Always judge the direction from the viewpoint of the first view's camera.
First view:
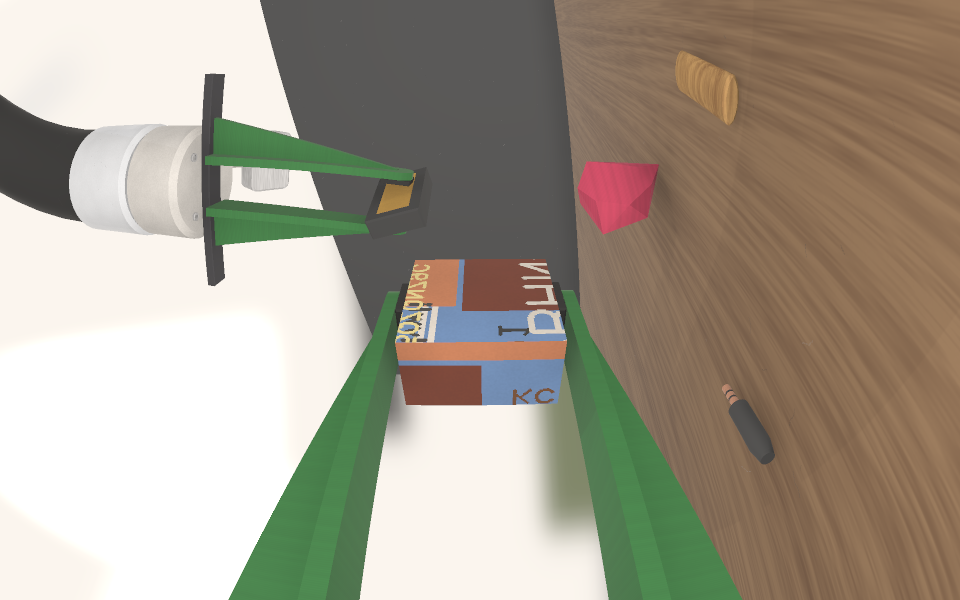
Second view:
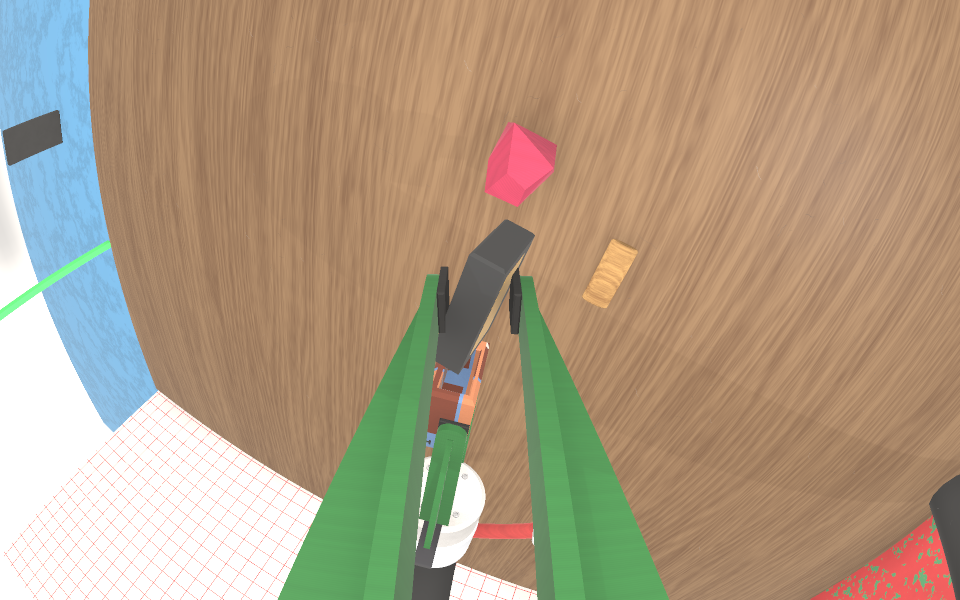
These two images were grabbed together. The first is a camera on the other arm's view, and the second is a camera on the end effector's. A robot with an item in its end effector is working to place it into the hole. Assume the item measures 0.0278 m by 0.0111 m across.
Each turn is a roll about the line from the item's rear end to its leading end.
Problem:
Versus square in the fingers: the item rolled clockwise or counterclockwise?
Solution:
Counterclockwise

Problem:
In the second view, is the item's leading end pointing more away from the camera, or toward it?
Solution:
Away

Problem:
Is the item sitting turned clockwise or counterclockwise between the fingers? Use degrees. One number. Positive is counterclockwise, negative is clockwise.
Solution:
+24
